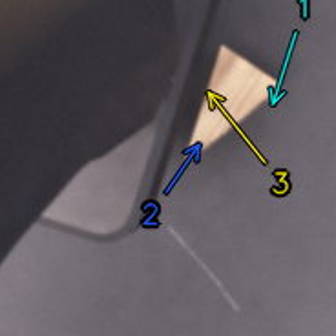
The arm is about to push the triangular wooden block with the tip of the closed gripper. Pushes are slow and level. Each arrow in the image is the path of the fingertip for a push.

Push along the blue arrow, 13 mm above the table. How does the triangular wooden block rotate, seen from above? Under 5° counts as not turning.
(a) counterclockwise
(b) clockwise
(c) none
c
